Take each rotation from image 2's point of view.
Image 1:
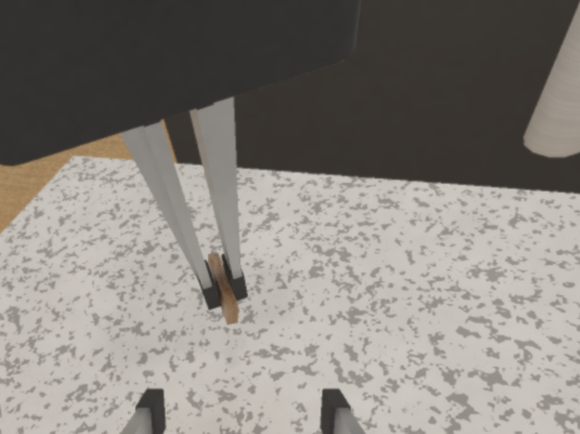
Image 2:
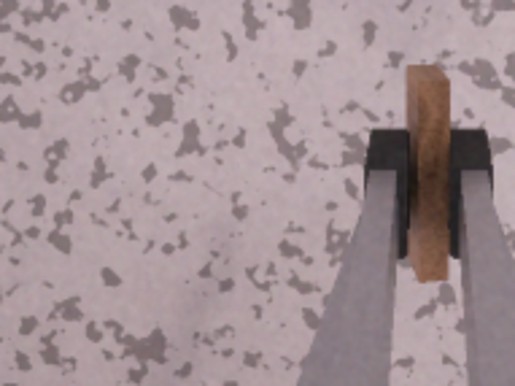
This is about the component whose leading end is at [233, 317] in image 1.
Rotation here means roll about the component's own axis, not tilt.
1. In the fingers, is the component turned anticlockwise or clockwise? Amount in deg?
12 deg anticlockwise
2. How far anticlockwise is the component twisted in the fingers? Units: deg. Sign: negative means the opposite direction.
12
